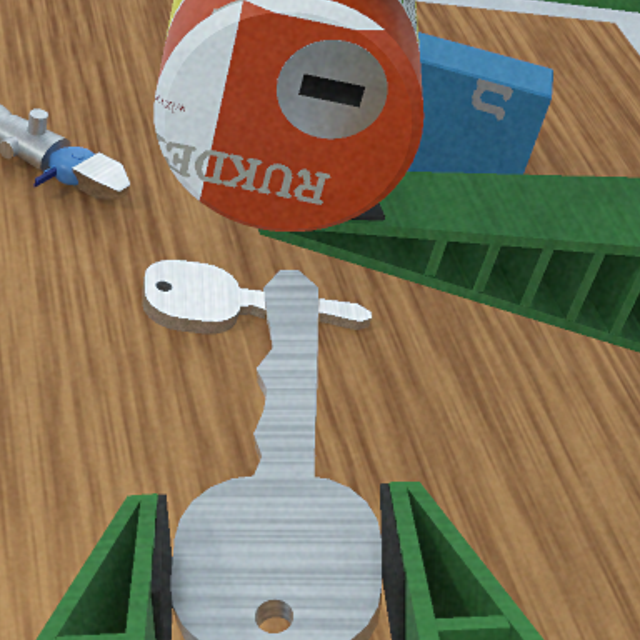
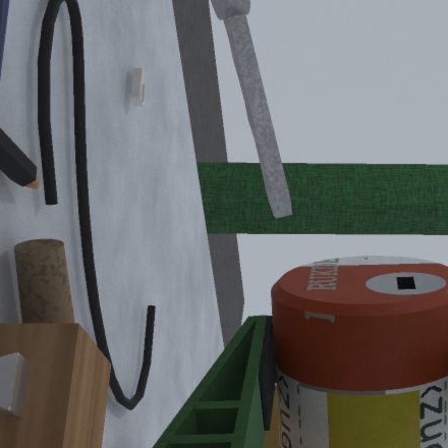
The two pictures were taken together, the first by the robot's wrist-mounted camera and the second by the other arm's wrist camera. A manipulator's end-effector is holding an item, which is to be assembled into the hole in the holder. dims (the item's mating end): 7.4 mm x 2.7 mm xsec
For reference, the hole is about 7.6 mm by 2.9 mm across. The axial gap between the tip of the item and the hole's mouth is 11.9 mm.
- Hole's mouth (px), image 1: (331, 90)
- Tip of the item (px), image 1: (289, 277)
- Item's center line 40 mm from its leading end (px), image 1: (278, 551)
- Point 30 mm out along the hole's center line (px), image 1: (329, 233)
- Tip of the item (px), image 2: (282, 215)
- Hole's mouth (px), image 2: (405, 283)
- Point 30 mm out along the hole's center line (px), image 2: (403, 98)
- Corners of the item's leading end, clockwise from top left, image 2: (273, 216), (289, 211), (292, 214), (276, 218)
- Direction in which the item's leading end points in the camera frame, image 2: [0.20, 0.93, 0.32]
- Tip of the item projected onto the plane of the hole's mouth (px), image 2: (286, 285)
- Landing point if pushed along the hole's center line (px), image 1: (292, 222)
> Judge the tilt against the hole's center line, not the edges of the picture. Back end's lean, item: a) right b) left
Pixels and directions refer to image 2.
b
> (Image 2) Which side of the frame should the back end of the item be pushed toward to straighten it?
Right
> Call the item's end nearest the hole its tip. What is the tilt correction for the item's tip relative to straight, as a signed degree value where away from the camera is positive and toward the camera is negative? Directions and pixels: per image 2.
-2°
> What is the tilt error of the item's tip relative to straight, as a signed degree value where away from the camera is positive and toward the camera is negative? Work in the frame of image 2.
+2°
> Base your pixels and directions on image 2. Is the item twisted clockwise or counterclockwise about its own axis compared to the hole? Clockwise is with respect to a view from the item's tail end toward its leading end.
Counterclockwise
